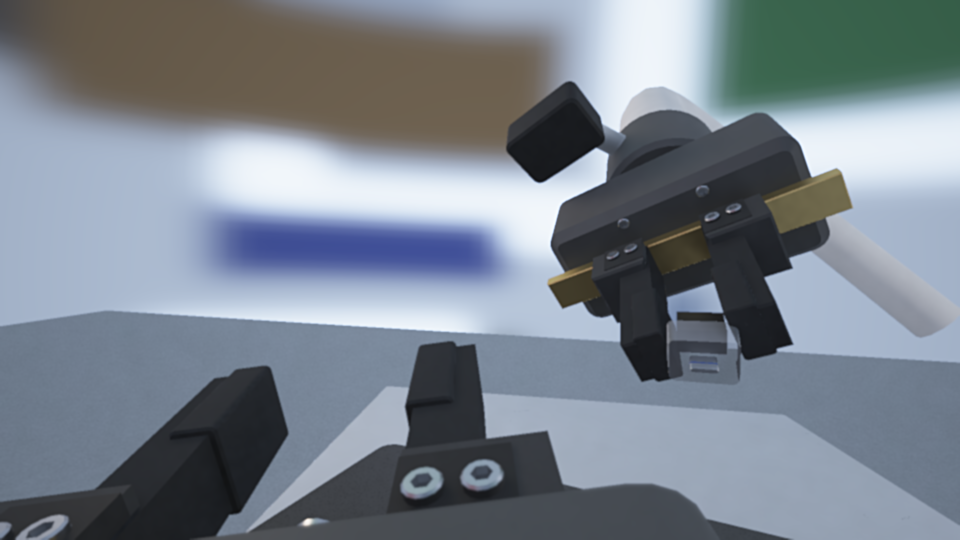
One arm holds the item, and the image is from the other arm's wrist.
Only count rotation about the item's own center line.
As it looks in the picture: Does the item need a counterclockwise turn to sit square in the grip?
Yes

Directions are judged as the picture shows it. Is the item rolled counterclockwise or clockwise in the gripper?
Clockwise

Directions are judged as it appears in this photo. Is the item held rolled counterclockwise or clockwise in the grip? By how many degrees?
21° clockwise
